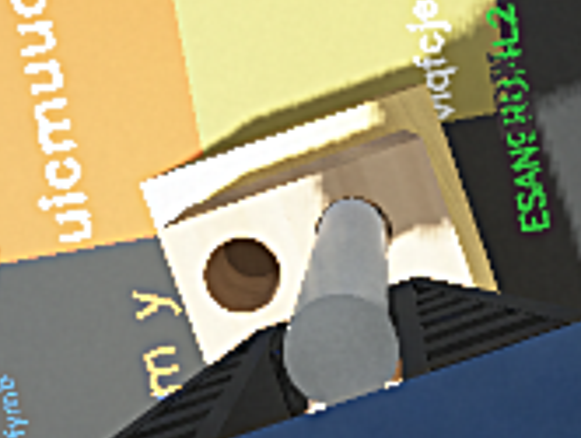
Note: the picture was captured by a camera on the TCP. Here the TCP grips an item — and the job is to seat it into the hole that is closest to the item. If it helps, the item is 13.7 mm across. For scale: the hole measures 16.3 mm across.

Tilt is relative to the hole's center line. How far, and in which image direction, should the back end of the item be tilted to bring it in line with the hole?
2.4° to the right
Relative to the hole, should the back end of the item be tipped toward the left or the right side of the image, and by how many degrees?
Toward the right side, 2.4 degrees
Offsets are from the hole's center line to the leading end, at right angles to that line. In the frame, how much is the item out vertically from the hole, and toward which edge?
1 mm, toward the top edge
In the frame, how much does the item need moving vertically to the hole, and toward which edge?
1 mm, toward the bottom edge
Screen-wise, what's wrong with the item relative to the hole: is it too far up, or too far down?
It's too far up on the screen.
